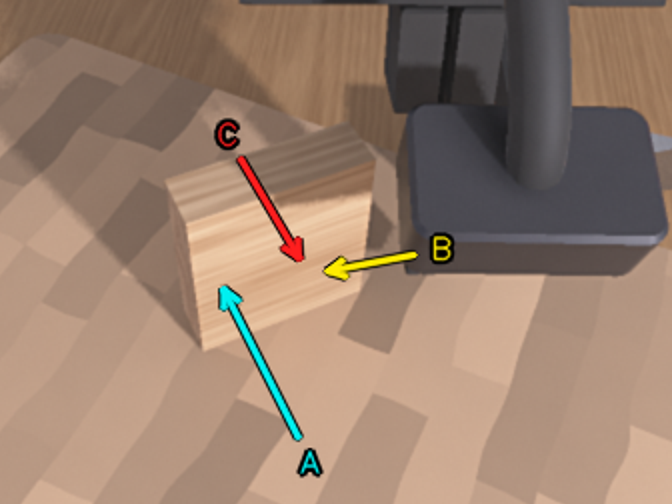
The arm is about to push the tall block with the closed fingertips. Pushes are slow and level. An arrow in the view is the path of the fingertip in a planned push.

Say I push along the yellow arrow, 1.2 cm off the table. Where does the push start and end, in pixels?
From (413, 255) to (328, 271)

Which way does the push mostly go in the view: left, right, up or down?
left

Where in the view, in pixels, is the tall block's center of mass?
(272, 241)

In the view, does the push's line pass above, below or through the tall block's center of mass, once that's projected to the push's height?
Through it

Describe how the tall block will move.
It slides along with almost no turn.
